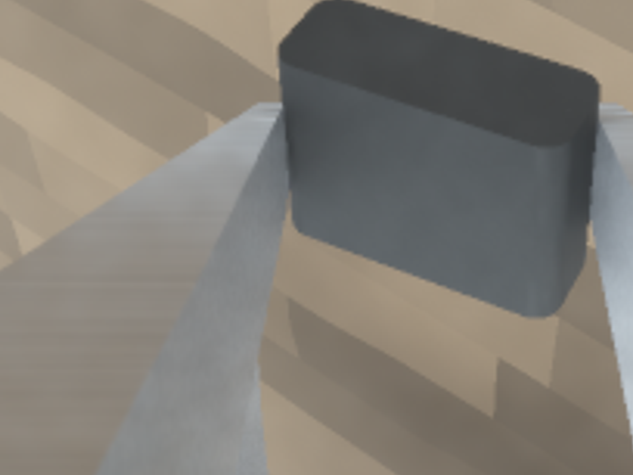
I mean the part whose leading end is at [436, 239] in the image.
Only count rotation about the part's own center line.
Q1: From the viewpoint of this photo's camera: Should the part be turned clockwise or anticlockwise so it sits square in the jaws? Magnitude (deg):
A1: 26 degrees anticlockwise
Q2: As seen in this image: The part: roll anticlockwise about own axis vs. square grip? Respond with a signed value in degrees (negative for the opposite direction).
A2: -26
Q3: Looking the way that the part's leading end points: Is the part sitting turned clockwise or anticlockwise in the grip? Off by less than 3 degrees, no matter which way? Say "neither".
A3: clockwise
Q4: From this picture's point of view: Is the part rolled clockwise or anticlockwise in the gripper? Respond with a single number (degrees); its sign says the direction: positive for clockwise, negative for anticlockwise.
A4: 26
